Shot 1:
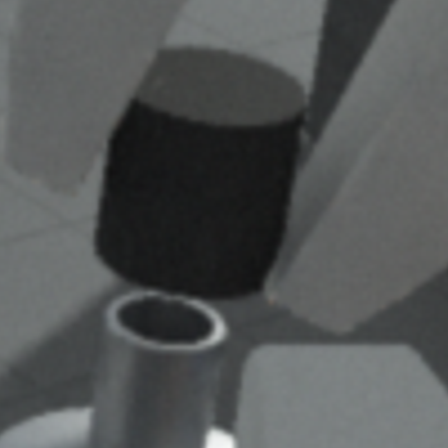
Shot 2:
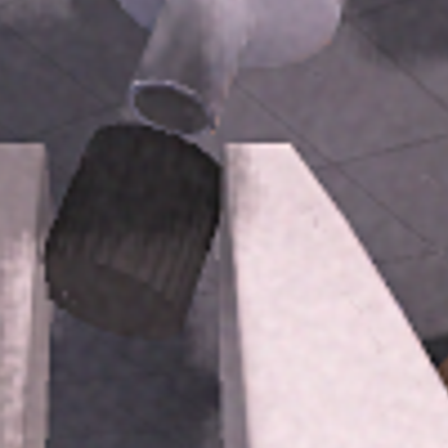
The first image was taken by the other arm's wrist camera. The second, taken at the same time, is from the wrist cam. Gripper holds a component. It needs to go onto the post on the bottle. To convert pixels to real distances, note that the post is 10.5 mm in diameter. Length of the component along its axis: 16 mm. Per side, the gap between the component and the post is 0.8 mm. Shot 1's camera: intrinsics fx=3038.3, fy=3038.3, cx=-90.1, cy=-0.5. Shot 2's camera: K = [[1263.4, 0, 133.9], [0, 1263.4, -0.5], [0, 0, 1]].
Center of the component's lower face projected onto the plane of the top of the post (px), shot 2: (178, 116)
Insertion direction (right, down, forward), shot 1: [-0.10, 0.92, 0.39]
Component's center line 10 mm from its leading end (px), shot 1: (202, 150)
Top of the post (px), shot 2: (170, 110)
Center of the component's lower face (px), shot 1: (185, 256)
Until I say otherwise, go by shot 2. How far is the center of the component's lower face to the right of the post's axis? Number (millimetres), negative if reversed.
1.0
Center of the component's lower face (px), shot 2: (158, 167)
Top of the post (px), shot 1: (165, 320)
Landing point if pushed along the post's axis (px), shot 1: (175, 326)
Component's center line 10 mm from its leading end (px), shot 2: (127, 247)
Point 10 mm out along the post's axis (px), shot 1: (181, 217)
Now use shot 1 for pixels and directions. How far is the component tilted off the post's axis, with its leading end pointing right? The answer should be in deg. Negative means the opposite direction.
0
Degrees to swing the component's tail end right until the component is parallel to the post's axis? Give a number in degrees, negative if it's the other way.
0
